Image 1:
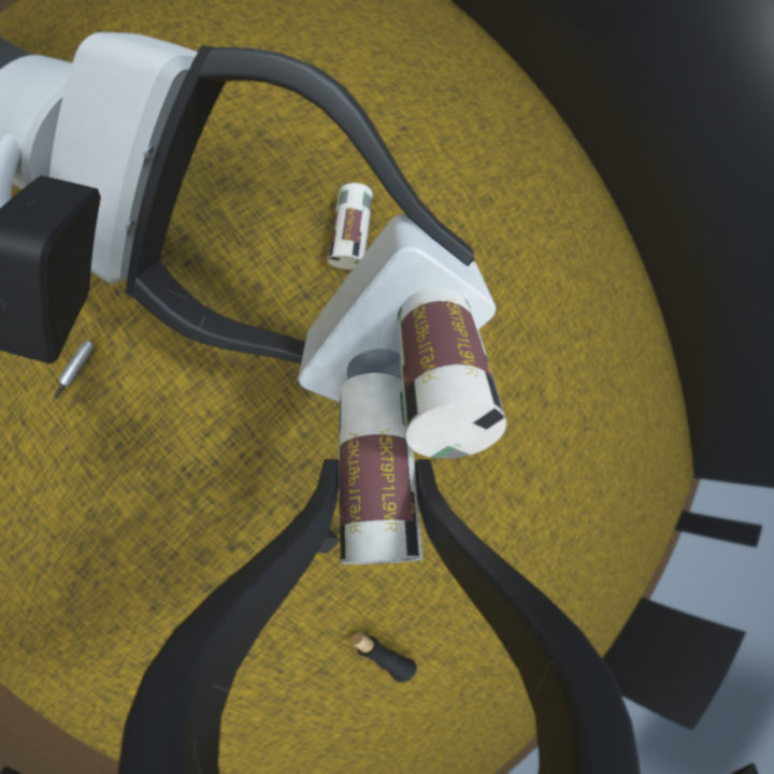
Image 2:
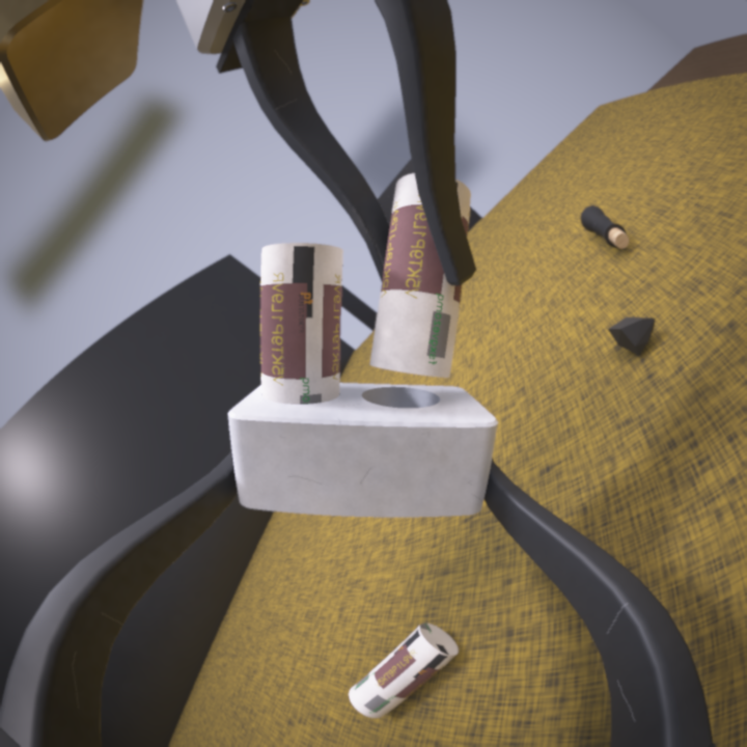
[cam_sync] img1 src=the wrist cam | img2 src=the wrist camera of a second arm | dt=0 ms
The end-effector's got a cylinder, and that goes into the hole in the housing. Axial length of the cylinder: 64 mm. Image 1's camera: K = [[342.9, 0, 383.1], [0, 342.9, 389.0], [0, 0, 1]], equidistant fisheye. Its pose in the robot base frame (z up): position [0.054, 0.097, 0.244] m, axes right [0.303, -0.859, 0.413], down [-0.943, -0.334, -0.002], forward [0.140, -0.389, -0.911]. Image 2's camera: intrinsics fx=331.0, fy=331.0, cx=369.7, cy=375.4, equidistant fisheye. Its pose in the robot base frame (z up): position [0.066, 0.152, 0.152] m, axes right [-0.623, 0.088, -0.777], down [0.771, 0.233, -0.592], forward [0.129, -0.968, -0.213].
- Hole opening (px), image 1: (379, 372)
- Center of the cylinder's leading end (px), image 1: (373, 392)
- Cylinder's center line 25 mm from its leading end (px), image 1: (376, 451)
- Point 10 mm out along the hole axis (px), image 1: (379, 391)
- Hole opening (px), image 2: (401, 396)
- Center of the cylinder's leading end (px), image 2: (409, 370)
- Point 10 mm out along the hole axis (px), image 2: (402, 367)
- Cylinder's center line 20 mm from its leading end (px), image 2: (418, 310)
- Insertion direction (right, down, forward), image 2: [-0.04, 0.98, 0.21]
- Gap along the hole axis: 9.3 mm
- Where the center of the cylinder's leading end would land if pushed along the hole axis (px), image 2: (408, 397)
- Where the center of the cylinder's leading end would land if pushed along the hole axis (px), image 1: (373, 374)
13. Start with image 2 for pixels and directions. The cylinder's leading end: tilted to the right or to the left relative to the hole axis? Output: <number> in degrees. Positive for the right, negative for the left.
-5
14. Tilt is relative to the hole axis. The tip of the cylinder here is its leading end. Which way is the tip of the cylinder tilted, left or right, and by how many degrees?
Left, 5 degrees
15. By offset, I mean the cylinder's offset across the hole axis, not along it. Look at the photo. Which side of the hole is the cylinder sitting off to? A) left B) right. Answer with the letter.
B
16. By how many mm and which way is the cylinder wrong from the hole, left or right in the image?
2.4 mm right
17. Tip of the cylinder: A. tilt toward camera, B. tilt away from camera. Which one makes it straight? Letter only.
B
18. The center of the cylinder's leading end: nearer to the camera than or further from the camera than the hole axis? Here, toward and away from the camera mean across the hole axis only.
Nearer
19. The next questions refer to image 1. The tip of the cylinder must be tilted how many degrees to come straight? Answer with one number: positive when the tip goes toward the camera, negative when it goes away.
-9°
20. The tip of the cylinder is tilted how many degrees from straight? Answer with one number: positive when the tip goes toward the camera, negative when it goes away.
+9°
